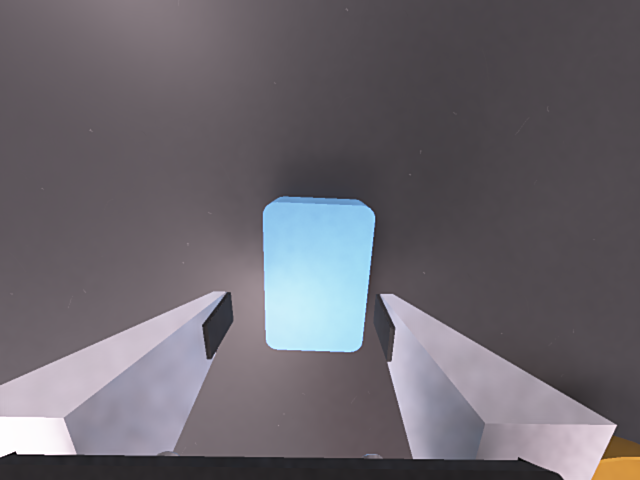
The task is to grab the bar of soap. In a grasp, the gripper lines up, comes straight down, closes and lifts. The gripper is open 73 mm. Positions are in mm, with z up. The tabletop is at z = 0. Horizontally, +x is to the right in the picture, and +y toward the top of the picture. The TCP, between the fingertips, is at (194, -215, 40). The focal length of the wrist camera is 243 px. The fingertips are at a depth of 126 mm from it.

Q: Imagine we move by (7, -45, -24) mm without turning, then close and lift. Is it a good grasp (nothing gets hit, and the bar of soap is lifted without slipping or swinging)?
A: No.

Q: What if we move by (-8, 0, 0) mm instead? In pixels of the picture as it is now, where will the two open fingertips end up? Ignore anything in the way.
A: (217, 306) and (358, 308)
